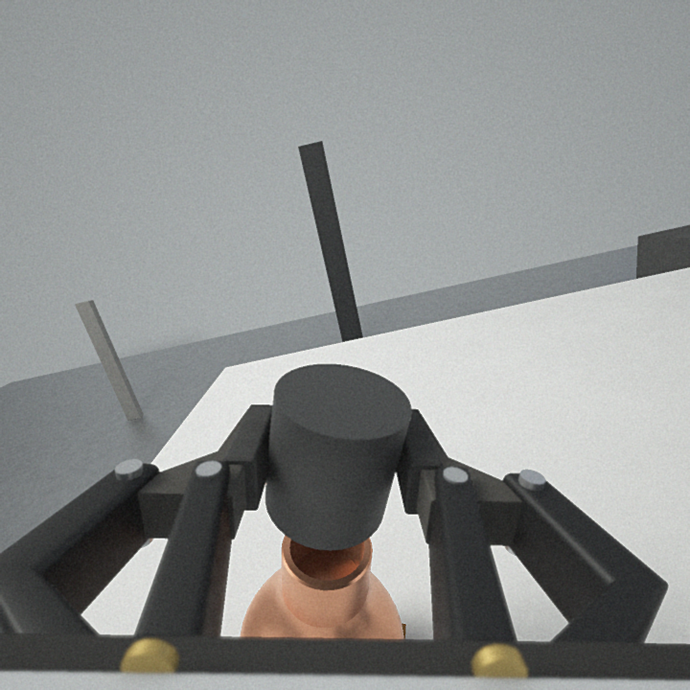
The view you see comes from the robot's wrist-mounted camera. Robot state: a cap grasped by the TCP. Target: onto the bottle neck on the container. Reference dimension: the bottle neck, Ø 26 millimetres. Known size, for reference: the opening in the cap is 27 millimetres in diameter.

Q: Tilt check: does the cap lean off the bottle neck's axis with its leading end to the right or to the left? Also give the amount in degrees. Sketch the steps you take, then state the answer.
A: Leading end at (325, 496)
30 mm back along its center line: (342, 401)
If it were straight, that would be at (330, 397)
The difference has a component of 12.3 px to the right
At about 4.27 px/mm, that's 12.3 / 4.27 = 2.9 mm
Its rear end leans asin(2.9 / 30) = 6° that way, so its leading end points to the left
Final answer: 6 deg left
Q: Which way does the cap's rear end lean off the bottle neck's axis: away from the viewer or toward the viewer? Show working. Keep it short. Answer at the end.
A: Leading end at (325, 496)
30 mm back along its center line: (342, 401)
If it were straight, that would be at (330, 397)
The difference has a component of 2.7 px toward the viewer
At about 2.12 px/mm, that's 2.7 / 2.12 = 1.3 mm
Its rear end leans asin(1.3 / 30) = 2° that way, so its leading end points away from the viewer
Final answer: Toward
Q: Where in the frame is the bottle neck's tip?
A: (327, 545)
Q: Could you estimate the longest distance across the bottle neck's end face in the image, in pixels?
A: 88
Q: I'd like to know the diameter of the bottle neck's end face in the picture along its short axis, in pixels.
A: 76
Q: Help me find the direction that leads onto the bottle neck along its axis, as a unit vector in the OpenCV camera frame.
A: [-0.06, 0.92, 0.38]
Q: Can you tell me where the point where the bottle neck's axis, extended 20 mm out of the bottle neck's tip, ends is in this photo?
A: (330, 490)
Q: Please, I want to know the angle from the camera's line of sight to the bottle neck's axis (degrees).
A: 40
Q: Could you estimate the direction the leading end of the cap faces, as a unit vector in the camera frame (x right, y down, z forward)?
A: [-0.15, 0.90, 0.41]
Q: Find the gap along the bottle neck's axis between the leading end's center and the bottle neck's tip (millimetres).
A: 17.8
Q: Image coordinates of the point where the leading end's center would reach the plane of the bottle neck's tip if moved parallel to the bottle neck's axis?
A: (323, 545)
